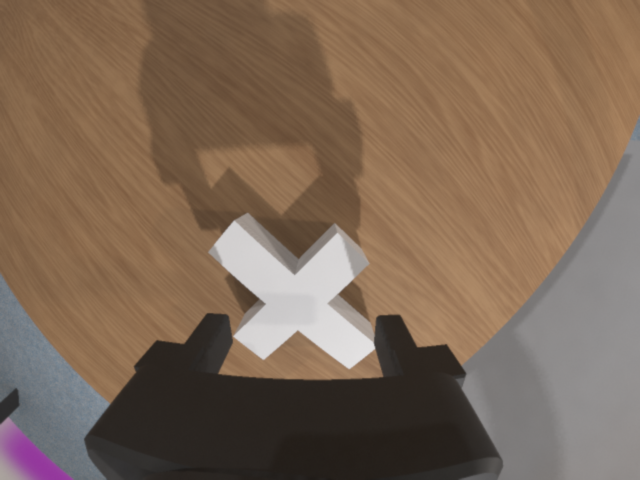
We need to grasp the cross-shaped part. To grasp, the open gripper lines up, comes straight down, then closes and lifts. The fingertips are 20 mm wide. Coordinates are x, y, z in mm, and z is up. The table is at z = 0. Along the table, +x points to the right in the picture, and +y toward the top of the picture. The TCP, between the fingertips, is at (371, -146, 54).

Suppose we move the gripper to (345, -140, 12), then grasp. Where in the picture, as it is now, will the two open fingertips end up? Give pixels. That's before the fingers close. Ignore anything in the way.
(212, 287) and (324, 289)

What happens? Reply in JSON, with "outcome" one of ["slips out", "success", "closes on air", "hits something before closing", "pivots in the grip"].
{"outcome": "hits something before closing"}
